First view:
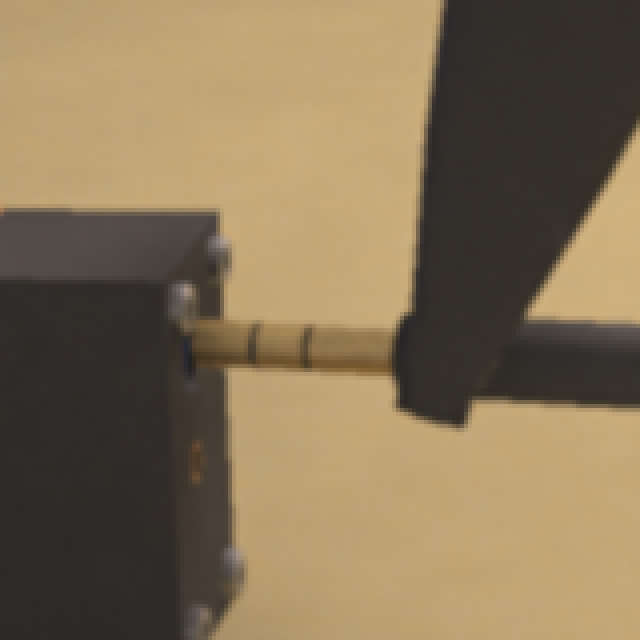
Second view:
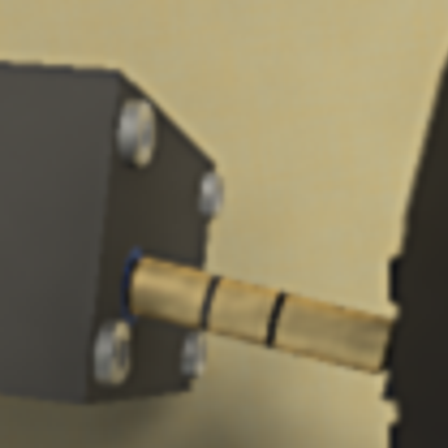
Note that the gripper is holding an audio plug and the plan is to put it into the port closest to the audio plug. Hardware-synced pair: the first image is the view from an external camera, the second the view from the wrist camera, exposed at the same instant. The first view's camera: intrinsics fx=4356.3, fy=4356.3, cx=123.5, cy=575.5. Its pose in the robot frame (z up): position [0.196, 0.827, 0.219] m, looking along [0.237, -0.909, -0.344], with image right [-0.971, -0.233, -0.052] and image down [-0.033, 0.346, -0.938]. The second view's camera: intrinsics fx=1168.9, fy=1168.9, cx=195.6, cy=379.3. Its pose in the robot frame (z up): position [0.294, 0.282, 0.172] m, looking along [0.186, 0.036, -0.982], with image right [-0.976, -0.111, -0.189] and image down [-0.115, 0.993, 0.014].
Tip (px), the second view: [132, 283]
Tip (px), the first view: [193, 342]
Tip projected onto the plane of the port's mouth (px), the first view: [190, 342]
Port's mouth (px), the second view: [132, 287]
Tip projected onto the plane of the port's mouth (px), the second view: [128, 283]

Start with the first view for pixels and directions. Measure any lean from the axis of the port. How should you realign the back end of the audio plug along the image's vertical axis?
Tilt it up

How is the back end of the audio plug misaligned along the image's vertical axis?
Tilted down
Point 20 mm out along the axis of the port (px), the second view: [306, 305]
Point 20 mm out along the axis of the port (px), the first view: [335, 362]
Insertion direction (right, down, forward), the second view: [-0.98, -0.12, 0.19]

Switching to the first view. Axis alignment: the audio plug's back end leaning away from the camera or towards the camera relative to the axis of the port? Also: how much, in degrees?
Towards, 8°

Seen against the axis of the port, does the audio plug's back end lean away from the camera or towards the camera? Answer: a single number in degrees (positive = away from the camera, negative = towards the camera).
-8
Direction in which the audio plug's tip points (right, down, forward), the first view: [-0.93, -0.07, 0.36]
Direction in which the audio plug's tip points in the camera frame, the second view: [-0.95, -0.25, 0.19]
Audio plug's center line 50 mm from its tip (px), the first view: [549, 362]
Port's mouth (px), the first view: [191, 359]

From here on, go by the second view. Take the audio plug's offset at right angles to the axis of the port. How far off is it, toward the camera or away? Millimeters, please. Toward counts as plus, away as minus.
+2.3 mm

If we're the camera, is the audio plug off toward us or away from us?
toward us

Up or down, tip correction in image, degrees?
Down 8°

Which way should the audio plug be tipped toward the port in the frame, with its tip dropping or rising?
dropping

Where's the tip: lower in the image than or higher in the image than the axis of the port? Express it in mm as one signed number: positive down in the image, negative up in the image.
-0.4
